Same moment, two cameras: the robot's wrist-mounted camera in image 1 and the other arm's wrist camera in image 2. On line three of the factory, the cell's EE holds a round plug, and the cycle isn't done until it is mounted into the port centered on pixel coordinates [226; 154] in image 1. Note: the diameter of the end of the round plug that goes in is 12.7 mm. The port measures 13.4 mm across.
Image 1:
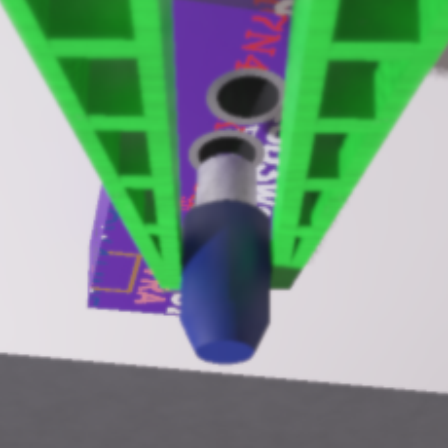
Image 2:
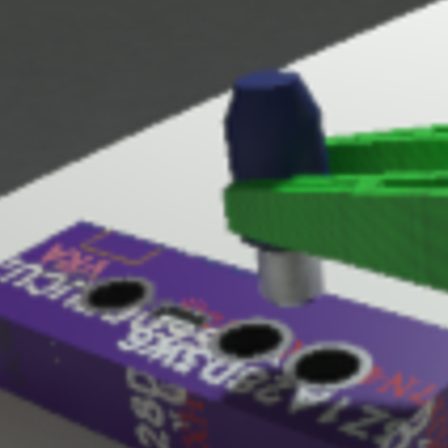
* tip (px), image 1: [227, 165]
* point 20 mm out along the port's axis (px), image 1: [229, 229]
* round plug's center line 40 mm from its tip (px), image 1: [224, 337]
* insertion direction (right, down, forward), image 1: [-0.01, -0.92, 0.39]
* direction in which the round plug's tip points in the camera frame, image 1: [0.02, -0.94, 0.34]
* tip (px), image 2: [294, 297]
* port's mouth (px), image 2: [250, 340]
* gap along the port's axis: 0.011 m
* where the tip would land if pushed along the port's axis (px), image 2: [299, 348]
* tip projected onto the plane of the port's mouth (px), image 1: [226, 122]
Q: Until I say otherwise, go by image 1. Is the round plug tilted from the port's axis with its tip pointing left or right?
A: right
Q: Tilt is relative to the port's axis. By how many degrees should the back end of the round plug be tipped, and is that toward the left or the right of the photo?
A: 2°, toward the right.
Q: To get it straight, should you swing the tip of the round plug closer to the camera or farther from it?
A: farther
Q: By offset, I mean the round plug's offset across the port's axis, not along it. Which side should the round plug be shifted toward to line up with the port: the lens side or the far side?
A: the far side
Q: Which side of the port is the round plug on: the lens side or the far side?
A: the lens side
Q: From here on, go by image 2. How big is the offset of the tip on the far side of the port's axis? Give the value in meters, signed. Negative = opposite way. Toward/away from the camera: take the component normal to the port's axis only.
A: -0.005
